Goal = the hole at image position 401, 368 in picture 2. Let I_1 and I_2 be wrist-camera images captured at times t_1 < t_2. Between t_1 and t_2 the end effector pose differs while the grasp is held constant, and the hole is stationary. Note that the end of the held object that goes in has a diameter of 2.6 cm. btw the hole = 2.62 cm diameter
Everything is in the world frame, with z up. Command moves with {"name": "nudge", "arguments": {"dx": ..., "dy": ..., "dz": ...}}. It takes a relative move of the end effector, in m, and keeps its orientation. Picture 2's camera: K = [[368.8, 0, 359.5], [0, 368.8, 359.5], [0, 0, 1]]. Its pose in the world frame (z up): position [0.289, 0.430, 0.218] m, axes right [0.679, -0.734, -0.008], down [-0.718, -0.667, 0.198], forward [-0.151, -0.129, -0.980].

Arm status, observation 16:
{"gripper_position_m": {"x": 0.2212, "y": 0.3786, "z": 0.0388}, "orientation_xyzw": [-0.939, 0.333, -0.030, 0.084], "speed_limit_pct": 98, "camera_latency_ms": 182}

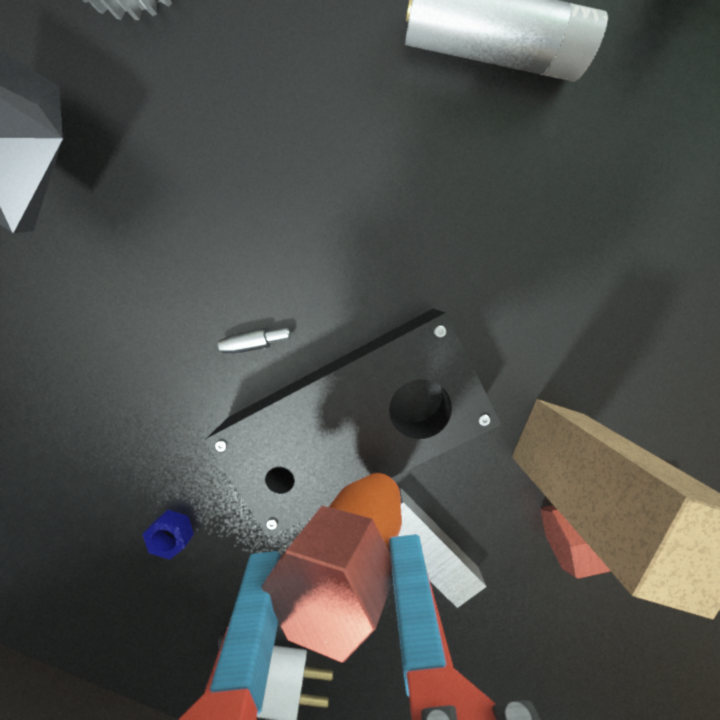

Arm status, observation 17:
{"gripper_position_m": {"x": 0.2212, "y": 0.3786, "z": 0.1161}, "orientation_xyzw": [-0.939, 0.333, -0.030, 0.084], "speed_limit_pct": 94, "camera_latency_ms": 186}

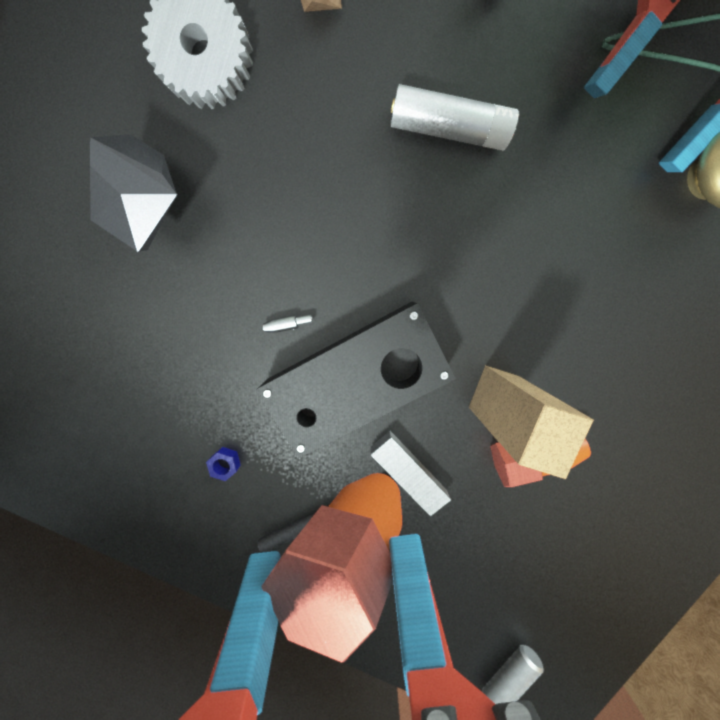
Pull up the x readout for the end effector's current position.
0.2212 m
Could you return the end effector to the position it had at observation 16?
{"name": "nudge", "arguments": {"dx": 0.0000, "dy": 0.0000, "dz": -0.0773}}
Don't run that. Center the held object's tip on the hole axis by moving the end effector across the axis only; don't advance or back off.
{"name": "nudge", "arguments": {"dx": 0.0345, "dy": 0.0090, "dz": 0.0000}}
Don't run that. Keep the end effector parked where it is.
{"name": "nudge", "arguments": {"dx": 0.0000, "dy": 0.0000, "dz": 0.0000}}
